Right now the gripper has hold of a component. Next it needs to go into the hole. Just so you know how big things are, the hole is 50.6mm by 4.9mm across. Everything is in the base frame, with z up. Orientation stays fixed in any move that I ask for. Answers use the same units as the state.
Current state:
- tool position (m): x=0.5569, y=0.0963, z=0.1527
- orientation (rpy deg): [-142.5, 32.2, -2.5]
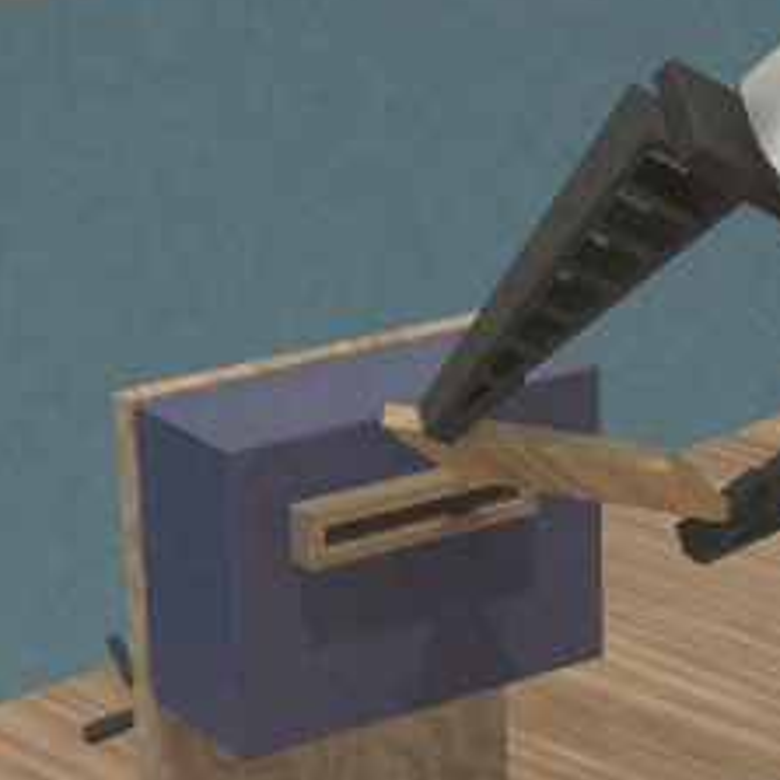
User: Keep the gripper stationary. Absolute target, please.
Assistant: x=0.5569, y=0.0963, z=0.1527
